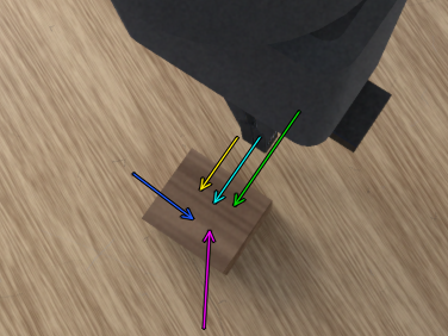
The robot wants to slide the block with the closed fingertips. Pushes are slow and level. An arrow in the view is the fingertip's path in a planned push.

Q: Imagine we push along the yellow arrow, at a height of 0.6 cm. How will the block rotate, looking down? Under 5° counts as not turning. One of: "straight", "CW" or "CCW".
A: CCW
